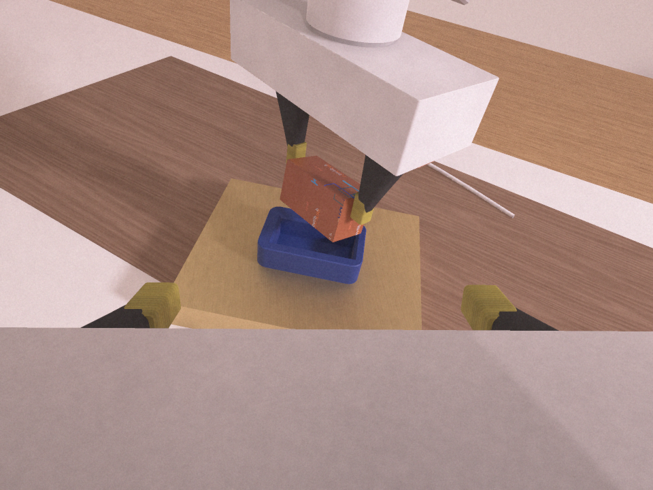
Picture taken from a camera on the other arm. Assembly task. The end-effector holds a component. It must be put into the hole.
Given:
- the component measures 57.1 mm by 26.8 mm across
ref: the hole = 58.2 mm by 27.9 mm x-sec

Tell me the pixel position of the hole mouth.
(316, 236)

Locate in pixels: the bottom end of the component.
(319, 216)

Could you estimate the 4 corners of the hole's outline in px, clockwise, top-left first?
(281, 216), (356, 231), (353, 257), (272, 240)

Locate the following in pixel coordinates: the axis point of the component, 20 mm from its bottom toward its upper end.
(325, 191)

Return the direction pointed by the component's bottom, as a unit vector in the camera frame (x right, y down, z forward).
[-0.22, 0.81, 0.55]

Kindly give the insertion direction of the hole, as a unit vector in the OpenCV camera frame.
[-0.14, 0.70, 0.70]

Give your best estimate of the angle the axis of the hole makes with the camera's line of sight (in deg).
47.4

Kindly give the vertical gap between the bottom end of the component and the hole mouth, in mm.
19.9

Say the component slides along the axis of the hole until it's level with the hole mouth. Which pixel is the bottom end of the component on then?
(315, 237)

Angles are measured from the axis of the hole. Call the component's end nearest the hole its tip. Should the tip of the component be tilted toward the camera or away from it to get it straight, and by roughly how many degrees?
Away from the camera, 10.7°

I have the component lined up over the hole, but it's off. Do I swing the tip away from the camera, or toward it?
Away from the camera.

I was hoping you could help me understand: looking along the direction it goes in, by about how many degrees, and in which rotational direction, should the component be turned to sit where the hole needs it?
41.5° counterclockwise

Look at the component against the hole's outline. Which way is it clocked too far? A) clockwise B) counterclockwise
A

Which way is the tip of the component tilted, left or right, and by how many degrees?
Left, 4.2 degrees

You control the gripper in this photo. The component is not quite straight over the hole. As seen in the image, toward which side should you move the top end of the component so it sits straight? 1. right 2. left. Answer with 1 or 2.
2
